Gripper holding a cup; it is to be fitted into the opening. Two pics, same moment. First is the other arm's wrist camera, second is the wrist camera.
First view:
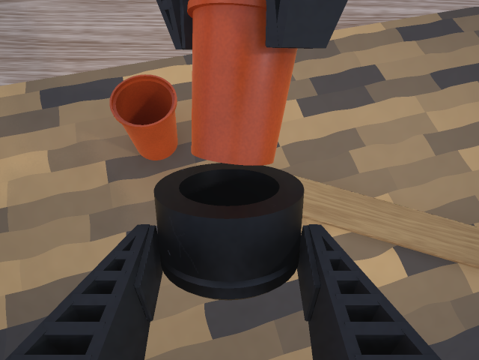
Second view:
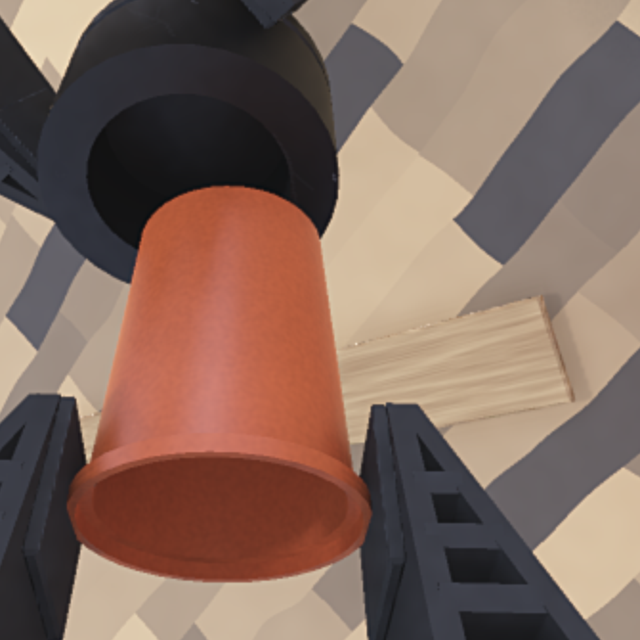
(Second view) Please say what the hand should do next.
Tilt the cup's tail end 9° nearer to the camera, pivoting on its tip. Move the cup 6.7 mm to the left and 6.3 mm nearer to the camera. Then slide it straight in.
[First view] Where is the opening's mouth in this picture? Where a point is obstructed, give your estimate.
(229, 184)
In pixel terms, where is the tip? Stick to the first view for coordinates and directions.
(232, 156)
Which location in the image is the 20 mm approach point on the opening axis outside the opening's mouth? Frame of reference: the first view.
(228, 113)
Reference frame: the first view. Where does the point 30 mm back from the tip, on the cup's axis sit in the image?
(244, 51)
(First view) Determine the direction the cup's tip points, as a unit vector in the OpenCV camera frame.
[-0.11, 0.97, 0.23]
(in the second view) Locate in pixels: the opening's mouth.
(188, 185)
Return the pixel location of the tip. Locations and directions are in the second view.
(231, 251)
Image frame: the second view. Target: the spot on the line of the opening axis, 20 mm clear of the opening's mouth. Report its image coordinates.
(176, 279)
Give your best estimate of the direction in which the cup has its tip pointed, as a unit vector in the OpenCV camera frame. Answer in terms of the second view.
[0.00, -0.76, 0.65]
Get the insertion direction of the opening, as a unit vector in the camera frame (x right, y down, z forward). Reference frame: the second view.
[0.01, -0.65, 0.76]
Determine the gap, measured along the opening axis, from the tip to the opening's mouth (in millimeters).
5.7 mm
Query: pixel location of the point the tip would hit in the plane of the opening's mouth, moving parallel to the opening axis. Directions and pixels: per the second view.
(232, 227)
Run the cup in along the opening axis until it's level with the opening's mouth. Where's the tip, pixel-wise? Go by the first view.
(232, 174)
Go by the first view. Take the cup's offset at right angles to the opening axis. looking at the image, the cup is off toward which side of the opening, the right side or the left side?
the right side
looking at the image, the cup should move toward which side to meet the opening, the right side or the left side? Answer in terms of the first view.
the left side
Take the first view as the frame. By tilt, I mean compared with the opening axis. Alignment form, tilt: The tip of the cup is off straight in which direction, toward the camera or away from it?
The tip is off straight by 7° toward the camera.
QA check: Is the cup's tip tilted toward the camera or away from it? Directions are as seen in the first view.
The tip is tilted 7° toward the camera.
